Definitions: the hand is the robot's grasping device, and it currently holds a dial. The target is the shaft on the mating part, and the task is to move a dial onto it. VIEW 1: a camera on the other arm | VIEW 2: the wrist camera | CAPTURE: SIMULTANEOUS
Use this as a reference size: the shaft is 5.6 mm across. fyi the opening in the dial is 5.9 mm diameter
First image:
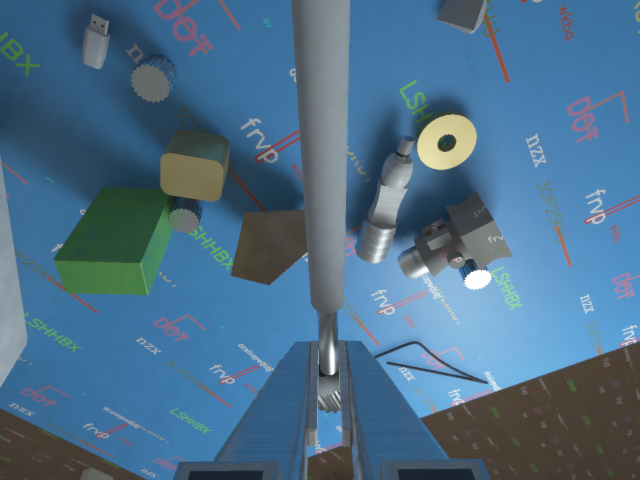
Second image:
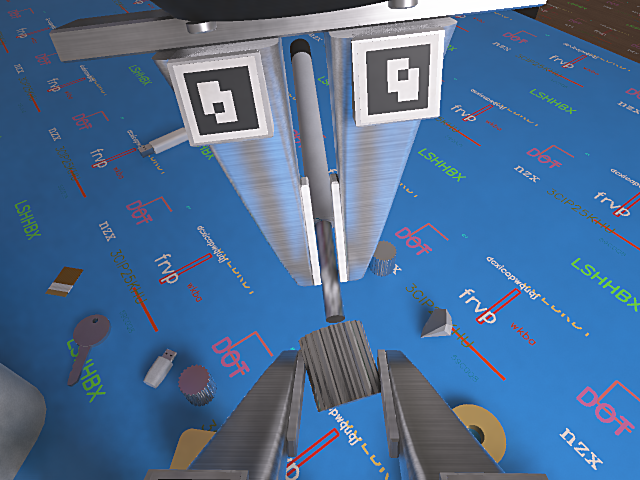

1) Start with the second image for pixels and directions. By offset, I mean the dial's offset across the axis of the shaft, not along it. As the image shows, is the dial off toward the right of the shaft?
No

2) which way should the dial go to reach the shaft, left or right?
right

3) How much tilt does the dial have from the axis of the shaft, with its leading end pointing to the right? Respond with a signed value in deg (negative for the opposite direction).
-10

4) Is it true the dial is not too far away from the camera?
No

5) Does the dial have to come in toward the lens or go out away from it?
in

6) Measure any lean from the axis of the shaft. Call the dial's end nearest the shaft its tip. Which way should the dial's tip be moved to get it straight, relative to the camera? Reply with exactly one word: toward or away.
away

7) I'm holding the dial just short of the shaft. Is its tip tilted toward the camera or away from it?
Toward the camera.

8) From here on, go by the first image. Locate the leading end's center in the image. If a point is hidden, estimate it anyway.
[322, 367]

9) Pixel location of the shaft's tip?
[328, 366]

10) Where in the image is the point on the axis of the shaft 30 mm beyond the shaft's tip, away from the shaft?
[329, 409]

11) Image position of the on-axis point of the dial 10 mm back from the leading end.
[328, 377]

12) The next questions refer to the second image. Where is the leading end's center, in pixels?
[330, 331]

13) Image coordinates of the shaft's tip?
[335, 319]

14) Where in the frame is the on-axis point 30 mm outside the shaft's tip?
[350, 430]

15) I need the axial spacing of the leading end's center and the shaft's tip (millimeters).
3

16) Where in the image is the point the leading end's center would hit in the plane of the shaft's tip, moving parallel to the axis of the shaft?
[328, 322]

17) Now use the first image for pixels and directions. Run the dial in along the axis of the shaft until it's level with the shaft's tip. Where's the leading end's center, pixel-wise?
[322, 362]
